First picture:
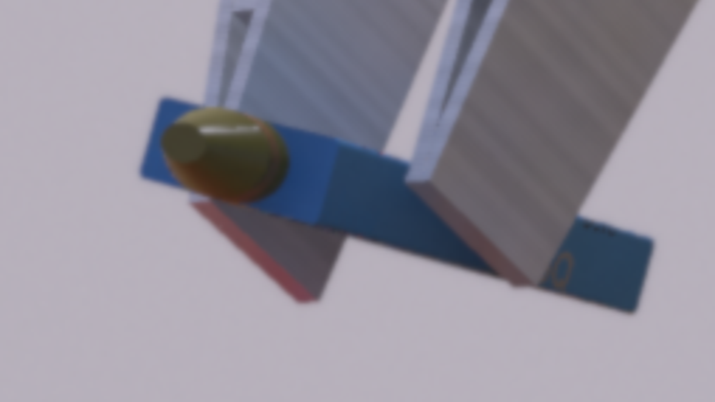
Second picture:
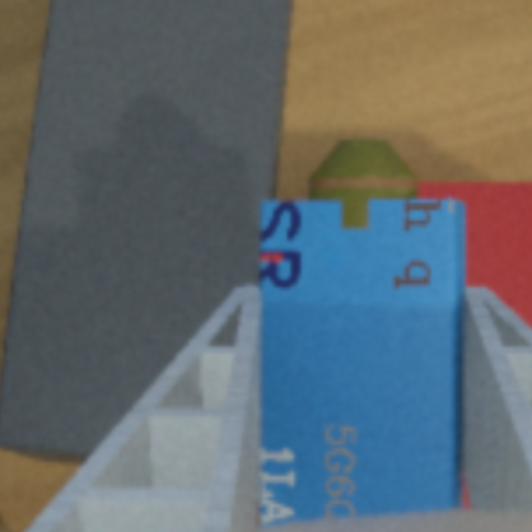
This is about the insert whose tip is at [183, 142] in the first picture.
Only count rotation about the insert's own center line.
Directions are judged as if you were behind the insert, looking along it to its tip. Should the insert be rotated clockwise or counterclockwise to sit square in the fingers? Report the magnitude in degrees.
15° clockwise
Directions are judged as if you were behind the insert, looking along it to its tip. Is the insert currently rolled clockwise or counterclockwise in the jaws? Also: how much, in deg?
15° counterclockwise
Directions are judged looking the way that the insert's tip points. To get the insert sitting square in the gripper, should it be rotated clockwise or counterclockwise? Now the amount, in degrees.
15° clockwise
